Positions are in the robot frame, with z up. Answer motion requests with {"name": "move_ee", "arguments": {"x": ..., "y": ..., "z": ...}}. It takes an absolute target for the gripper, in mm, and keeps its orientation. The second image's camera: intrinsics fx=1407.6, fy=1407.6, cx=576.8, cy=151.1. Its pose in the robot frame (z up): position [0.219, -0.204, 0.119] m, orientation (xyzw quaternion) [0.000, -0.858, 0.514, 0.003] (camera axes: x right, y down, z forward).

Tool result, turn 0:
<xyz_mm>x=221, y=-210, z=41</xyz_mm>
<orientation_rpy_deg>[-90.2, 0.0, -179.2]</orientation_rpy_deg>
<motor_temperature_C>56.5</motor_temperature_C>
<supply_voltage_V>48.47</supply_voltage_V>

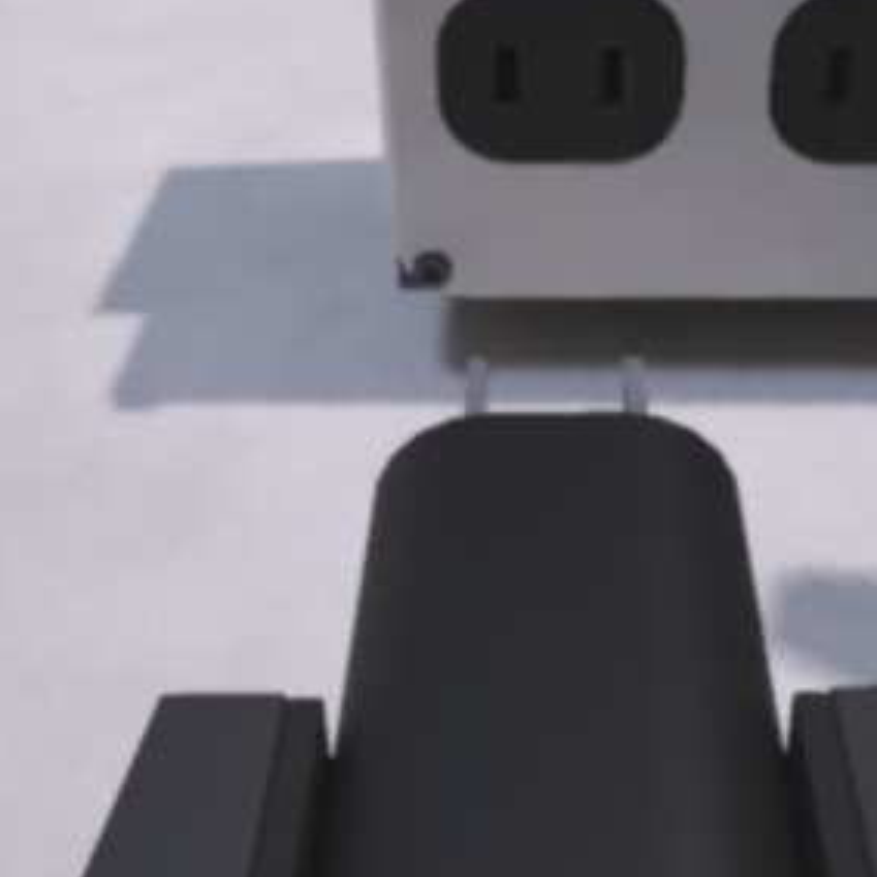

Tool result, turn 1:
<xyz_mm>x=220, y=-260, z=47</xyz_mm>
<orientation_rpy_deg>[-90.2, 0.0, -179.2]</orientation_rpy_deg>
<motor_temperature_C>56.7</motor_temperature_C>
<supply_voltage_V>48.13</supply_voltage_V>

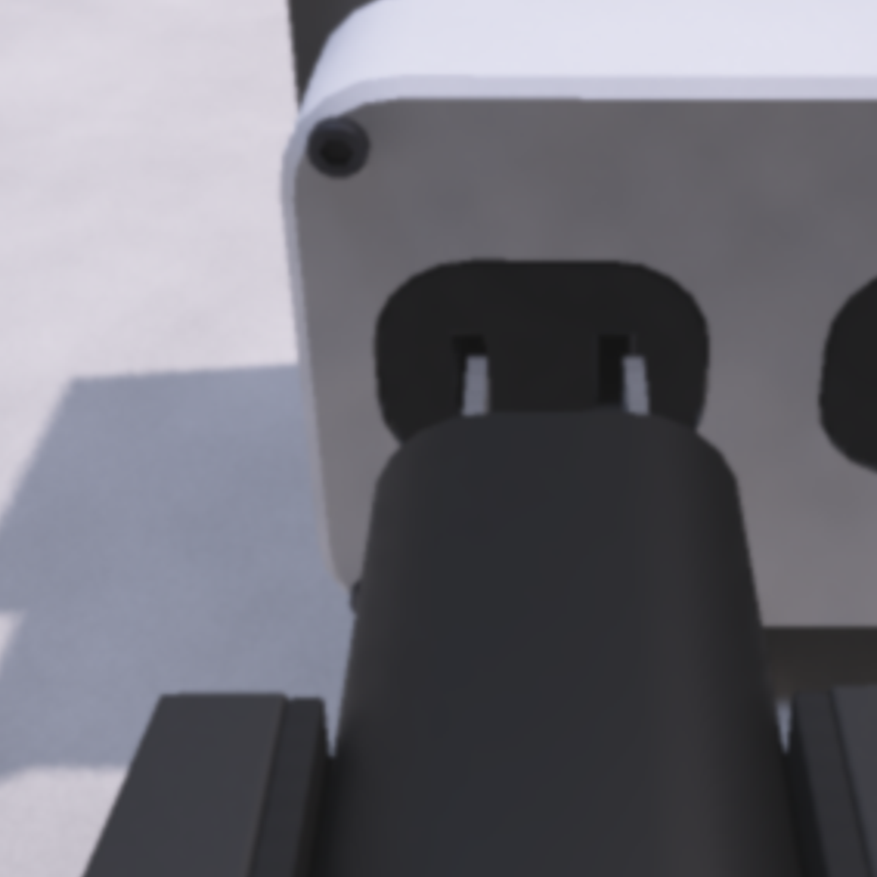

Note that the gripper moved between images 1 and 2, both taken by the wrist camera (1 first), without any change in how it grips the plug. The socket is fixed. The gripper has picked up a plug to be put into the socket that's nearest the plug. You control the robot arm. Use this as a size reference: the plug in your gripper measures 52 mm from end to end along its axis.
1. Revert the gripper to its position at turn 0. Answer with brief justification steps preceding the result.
Now at x=220, y=-260, z=47
Move by x=1, y=50, z=-6
x: 220 + 1 = 221
y: -260 + 50 = -210
z: 47 - 6 = 41
Final answer: {"name": "move_ee", "arguments": {"x": 221, "y": -210, "z": 41}}
